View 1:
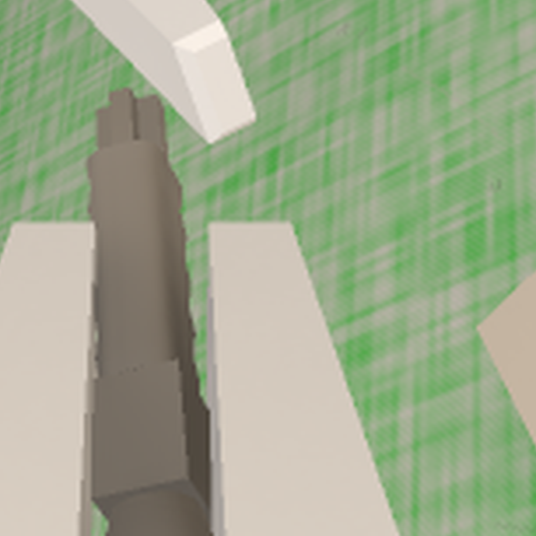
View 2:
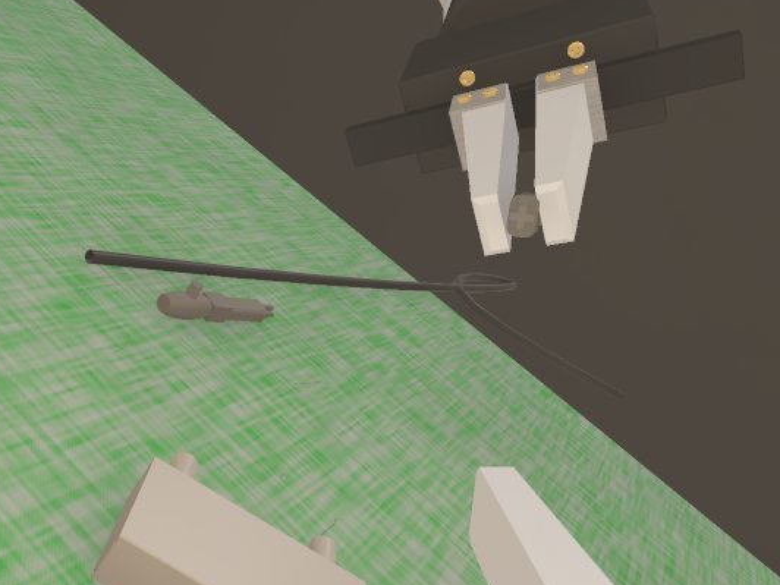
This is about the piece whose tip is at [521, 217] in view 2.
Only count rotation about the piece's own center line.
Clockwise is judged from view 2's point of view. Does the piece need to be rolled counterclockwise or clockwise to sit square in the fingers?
Counterclockwise

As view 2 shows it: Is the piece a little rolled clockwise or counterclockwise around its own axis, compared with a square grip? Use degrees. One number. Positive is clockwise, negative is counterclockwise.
+18

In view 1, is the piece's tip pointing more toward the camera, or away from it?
Away

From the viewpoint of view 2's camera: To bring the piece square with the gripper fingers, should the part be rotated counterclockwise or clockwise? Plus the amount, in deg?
Counterclockwise, 18°
